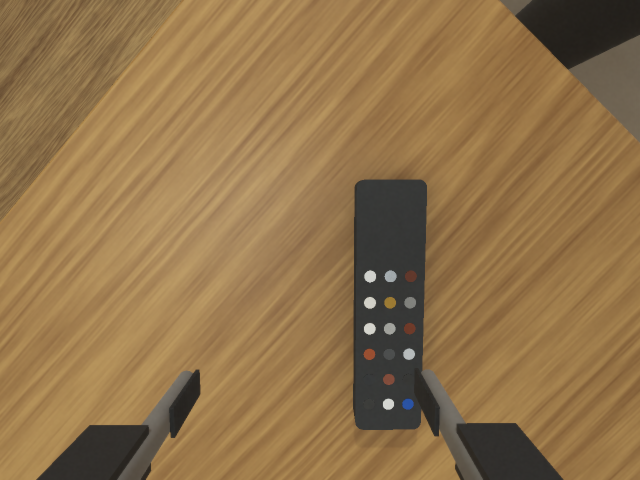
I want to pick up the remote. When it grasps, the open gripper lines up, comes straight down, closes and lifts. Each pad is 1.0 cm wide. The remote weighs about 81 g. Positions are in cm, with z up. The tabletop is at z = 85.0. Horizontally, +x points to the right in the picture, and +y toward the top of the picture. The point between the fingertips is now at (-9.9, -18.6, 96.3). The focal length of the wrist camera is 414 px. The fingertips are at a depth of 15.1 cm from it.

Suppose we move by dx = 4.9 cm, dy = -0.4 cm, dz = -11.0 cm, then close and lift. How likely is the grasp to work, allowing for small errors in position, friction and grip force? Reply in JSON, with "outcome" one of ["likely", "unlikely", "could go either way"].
{"outcome": "likely"}

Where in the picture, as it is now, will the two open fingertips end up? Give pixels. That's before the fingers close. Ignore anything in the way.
(329, 306) and (452, 306)

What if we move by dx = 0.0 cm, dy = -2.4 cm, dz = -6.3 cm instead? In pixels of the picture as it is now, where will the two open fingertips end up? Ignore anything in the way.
(236, 370) and (385, 369)
